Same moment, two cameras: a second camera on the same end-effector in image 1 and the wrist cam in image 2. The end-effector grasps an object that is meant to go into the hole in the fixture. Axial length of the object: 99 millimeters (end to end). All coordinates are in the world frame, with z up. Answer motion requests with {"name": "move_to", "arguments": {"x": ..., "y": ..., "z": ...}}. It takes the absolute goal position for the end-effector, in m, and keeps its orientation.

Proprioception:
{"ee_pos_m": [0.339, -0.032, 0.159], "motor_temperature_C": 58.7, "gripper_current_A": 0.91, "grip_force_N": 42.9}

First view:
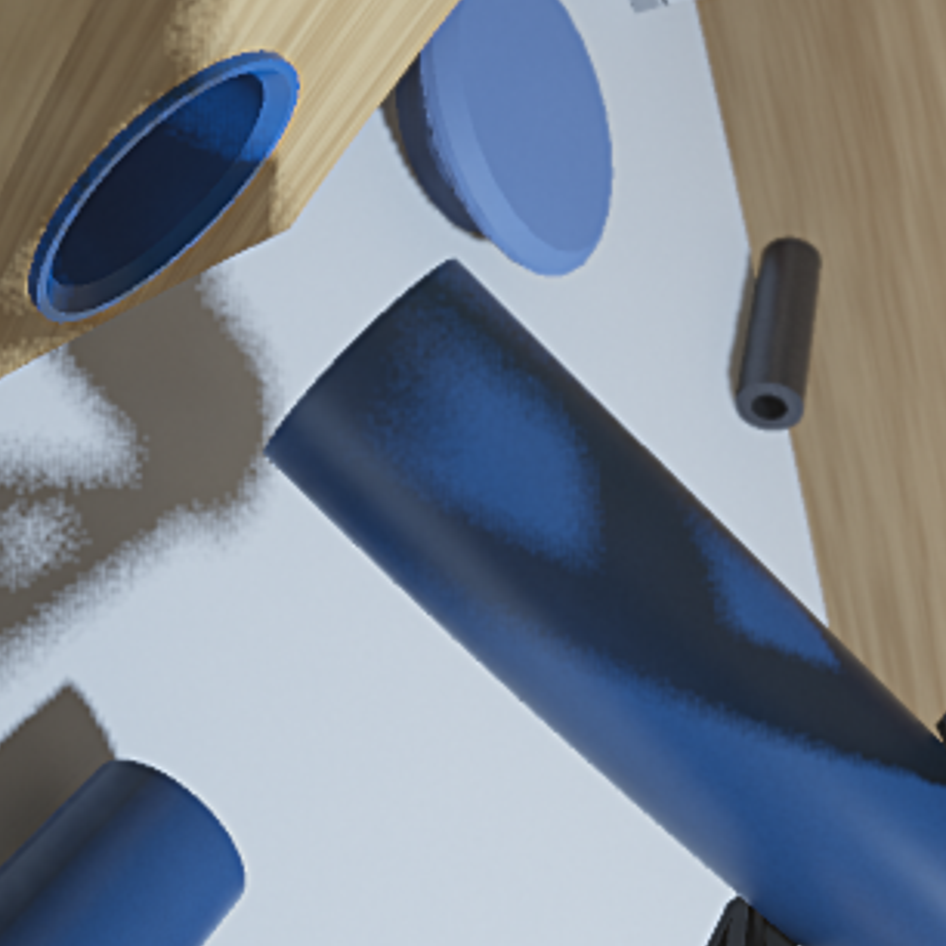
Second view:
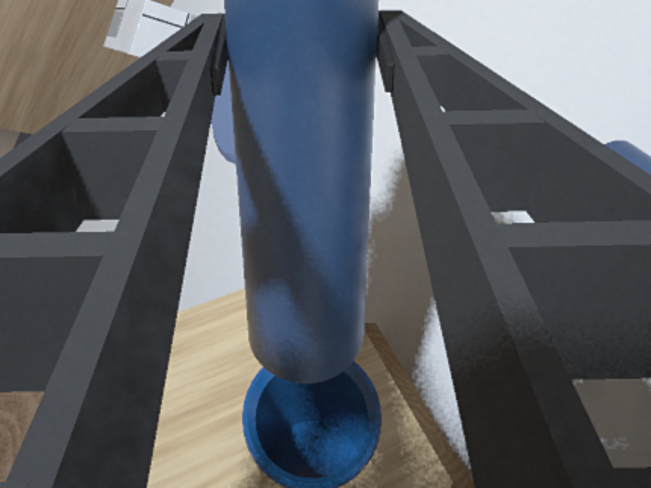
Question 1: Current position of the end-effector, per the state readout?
[0.339, -0.032, 0.159]
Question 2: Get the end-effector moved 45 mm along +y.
{"name": "move_to", "arguments": {"x": 0.339, "y": 0.013, "z": 0.159}}
